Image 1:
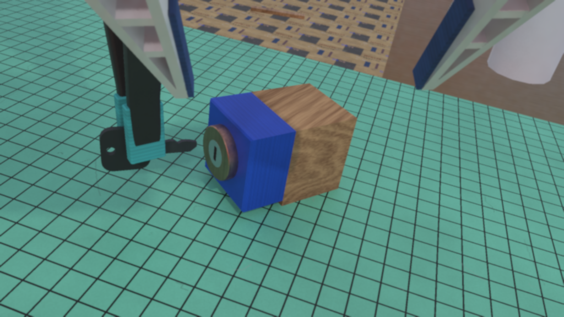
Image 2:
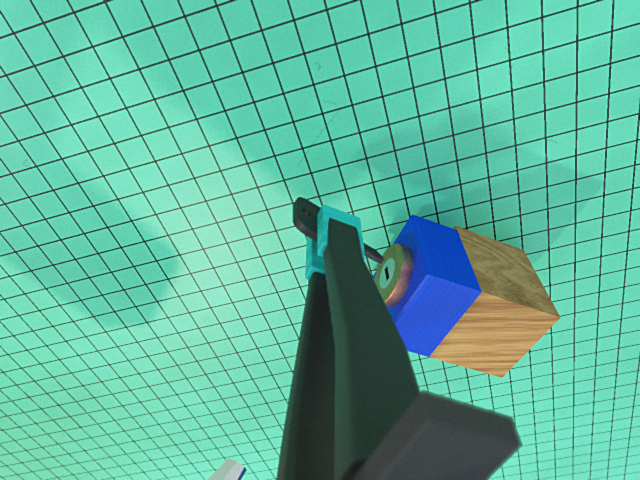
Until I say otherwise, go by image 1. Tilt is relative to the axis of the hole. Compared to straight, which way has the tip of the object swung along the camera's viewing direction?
Toward the camera
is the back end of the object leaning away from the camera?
yes
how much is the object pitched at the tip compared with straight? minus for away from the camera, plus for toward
+10°
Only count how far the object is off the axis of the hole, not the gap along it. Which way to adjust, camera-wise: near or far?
Near.
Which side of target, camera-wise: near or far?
Far.
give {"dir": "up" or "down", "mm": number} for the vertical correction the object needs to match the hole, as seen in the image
{"dir": "down", "mm": 7}
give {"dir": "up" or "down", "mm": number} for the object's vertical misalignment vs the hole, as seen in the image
{"dir": "up", "mm": 7}
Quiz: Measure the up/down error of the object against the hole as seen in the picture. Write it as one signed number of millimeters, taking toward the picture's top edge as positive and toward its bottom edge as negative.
+7 mm
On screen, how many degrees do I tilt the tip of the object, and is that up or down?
7°, up
